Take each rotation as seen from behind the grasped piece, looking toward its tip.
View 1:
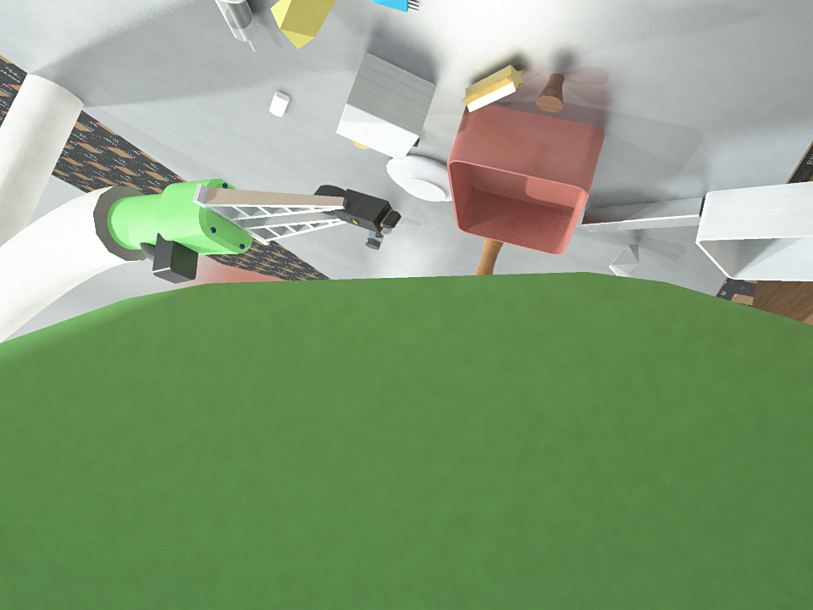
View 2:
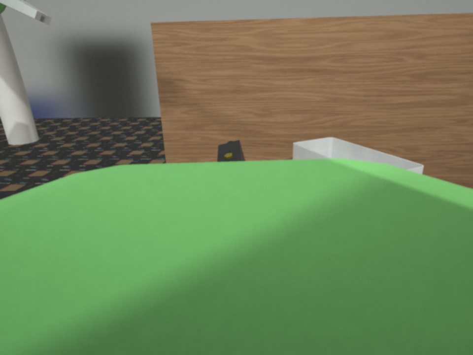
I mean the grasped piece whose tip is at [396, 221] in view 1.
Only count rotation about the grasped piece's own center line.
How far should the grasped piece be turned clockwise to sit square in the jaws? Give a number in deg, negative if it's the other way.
14
